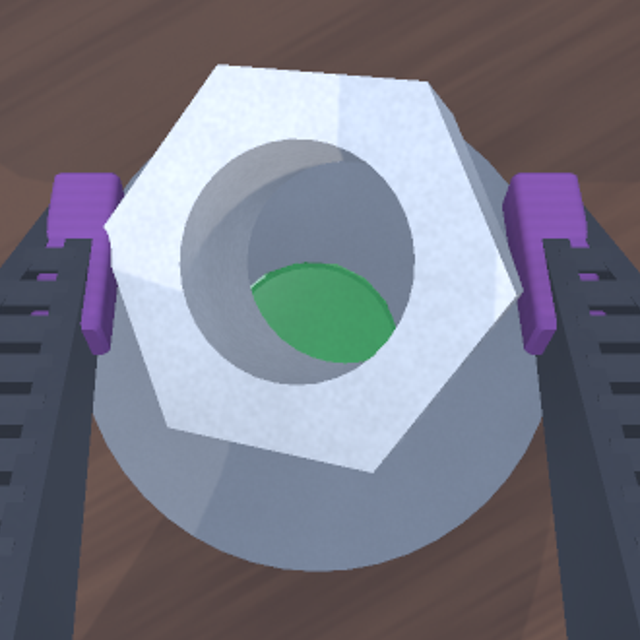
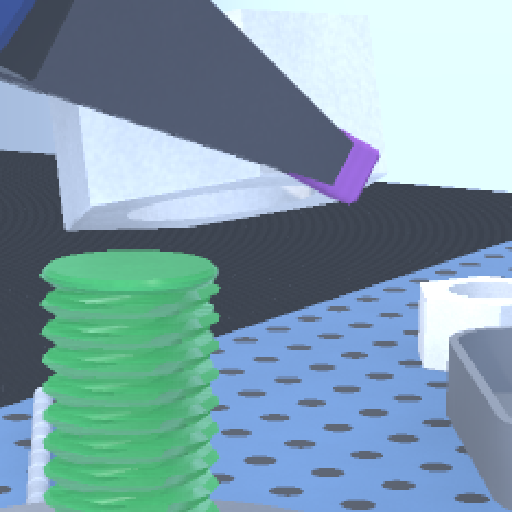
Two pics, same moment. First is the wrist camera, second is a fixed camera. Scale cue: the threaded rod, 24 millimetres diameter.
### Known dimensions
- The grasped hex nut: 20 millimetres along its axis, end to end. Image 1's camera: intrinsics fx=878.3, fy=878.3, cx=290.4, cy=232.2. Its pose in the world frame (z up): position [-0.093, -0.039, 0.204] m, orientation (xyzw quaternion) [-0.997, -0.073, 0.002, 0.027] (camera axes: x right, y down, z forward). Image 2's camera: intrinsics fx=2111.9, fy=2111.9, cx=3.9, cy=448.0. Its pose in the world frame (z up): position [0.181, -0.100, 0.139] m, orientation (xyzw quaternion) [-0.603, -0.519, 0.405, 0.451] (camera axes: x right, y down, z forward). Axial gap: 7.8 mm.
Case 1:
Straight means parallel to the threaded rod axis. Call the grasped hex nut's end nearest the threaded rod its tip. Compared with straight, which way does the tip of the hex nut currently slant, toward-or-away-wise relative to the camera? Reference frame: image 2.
Toward the camera

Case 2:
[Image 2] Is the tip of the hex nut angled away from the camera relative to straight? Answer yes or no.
no

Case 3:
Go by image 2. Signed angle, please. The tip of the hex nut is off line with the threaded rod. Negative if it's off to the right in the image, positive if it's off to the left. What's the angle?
-7°

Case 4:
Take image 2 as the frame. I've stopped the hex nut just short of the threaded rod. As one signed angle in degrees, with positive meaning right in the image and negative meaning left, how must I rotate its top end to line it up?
7°

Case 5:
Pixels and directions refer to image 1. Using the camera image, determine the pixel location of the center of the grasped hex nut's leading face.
x=341, y=261

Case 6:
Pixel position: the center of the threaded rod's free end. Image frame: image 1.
x=312, y=350

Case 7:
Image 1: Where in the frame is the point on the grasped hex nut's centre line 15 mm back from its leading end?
x=307, y=261

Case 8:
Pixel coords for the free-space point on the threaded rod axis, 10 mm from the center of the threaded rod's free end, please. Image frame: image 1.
x=314, y=357

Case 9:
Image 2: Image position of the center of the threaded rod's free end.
x=129, y=264

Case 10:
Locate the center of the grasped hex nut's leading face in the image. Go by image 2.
x=221, y=203

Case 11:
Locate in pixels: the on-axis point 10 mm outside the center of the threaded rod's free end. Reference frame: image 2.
x=129, y=189

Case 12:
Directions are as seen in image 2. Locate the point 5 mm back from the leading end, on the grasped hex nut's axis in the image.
x=216, y=166

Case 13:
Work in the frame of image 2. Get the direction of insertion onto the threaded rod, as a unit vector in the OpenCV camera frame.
[0.02, 0.96, 0.27]

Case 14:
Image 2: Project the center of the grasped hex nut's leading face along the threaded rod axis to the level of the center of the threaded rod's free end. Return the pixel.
x=221, y=263

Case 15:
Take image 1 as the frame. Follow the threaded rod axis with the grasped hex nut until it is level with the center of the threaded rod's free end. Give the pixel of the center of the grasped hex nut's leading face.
x=338, y=263
